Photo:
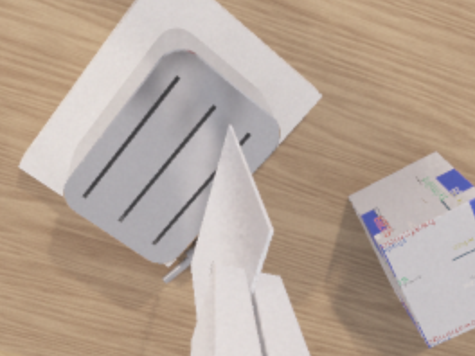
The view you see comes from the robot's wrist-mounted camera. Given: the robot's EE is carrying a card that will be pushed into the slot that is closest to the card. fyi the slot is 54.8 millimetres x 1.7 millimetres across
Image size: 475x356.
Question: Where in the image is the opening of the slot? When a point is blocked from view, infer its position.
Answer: [199, 191]
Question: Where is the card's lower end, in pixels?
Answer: [210, 198]
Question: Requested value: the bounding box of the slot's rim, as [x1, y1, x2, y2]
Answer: [152, 133, 250, 244]
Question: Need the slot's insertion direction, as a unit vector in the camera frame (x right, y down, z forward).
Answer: [-0.05, -0.49, 0.87]
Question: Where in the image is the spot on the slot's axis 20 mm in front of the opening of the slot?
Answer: [203, 215]
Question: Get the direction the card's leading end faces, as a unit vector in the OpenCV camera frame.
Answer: [-0.05, -0.46, 0.89]
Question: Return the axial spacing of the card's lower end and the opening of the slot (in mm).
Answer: 5 mm
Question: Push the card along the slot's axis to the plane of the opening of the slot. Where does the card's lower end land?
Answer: [209, 192]
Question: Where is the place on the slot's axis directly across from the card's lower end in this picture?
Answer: [200, 197]
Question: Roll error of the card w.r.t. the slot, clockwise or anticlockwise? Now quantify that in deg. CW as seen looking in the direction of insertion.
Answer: anticlockwise, 25°
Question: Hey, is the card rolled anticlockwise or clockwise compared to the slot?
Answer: anticlockwise
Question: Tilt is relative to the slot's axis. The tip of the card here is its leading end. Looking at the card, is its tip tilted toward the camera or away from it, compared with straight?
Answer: away
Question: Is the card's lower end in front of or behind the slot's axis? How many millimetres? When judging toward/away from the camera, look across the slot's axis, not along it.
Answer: behind, 1 mm
